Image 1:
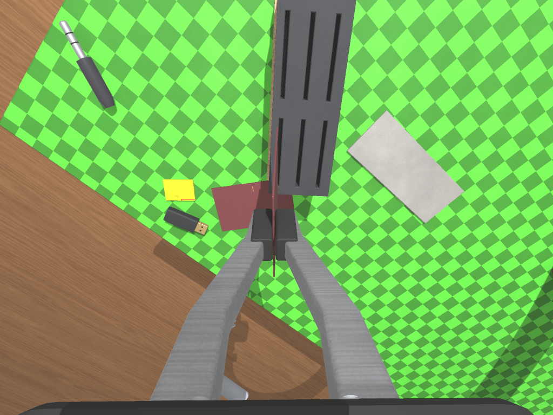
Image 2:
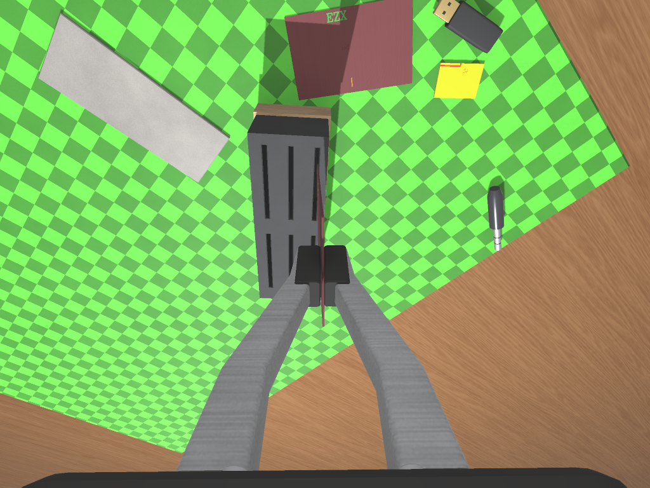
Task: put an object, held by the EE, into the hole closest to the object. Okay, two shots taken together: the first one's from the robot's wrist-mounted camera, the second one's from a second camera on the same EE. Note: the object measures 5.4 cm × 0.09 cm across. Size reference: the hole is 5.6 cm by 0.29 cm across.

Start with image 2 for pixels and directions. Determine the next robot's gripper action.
Tilt the object's tail end 10° farther from the camera, pivoting on its tip. Roll it 3° clockwise, as seen from its tail end. Shift the object 2 mm left and 1 mm closer to the camera. Then push it straight in.
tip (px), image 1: x=277, y=162
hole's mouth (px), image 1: x=279, y=154
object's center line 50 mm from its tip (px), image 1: x=275, y=200
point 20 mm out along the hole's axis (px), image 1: x=279, y=161
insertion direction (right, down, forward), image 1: [-0.01, -0.44, 0.90]
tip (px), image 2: x=318, y=205
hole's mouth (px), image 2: x=315, y=186
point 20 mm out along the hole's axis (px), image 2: x=315, y=200
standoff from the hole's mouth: 25 mm
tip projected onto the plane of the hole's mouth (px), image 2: x=318, y=187
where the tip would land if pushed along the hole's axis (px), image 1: x=276, y=153
